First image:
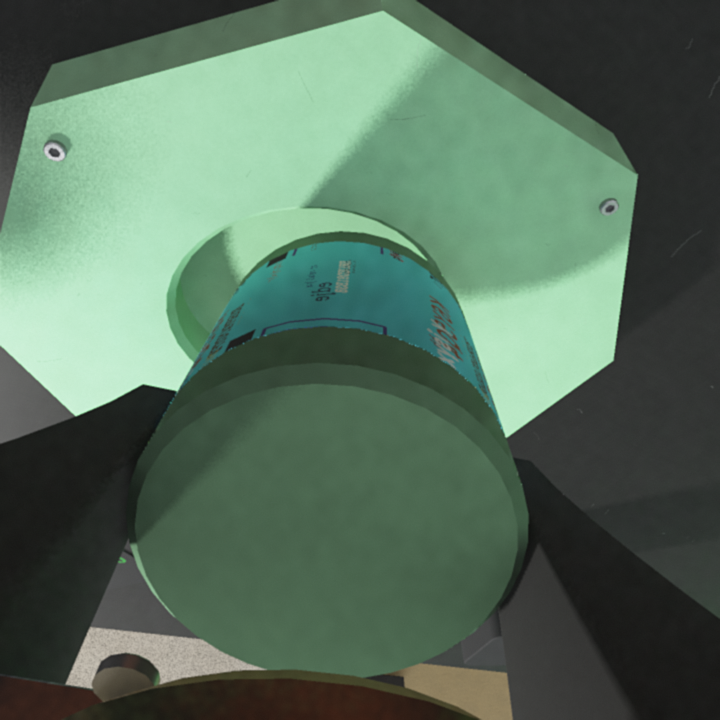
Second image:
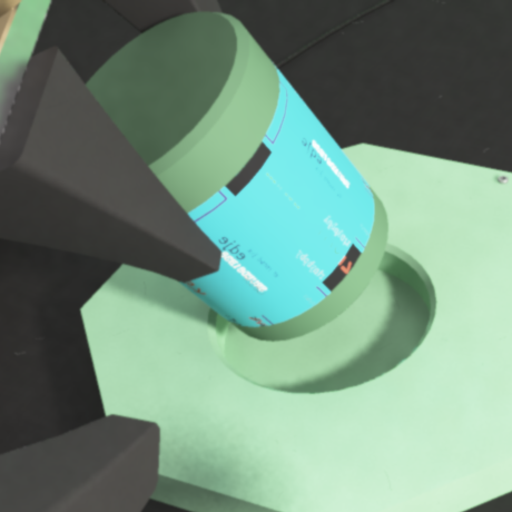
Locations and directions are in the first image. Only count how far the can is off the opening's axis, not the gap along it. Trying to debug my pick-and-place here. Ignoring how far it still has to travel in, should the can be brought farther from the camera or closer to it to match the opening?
Farther
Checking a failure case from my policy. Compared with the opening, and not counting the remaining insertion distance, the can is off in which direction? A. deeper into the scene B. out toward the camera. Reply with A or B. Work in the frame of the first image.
B
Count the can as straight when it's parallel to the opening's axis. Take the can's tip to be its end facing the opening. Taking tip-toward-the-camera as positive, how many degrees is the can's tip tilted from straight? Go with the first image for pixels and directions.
-25 degrees
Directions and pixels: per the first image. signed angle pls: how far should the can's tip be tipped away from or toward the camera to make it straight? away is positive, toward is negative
-25°
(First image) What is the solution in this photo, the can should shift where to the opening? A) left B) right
A
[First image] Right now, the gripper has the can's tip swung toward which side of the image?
Right
